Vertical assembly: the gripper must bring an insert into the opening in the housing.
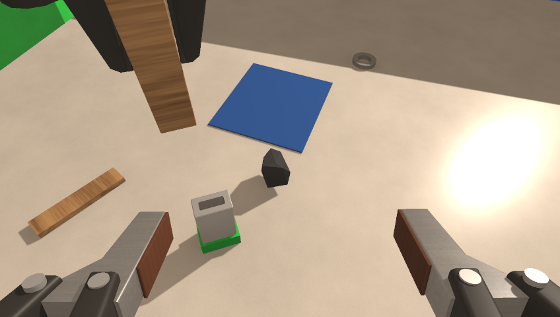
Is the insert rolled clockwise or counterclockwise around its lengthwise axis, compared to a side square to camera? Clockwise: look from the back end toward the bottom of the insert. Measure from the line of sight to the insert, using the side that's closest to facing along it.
Clockwise

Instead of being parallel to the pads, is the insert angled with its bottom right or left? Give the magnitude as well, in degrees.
Right, 3 degrees

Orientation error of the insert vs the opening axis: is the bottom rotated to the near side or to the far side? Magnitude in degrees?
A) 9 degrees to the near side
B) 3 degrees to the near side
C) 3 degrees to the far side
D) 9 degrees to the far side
D

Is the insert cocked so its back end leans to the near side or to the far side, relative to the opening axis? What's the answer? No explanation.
Near side

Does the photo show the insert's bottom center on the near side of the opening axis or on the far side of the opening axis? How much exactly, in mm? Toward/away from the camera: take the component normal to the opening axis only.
Near side, 4.4 mm

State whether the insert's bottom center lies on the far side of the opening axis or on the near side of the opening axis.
Near side
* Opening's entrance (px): [211, 203]
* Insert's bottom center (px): [177, 124]
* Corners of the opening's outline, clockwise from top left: [197, 202], [223, 195], [225, 203], [199, 210]
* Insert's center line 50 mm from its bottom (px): [138, 8]
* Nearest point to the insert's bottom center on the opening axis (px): [191, 113]
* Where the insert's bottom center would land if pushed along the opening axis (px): [202, 212]
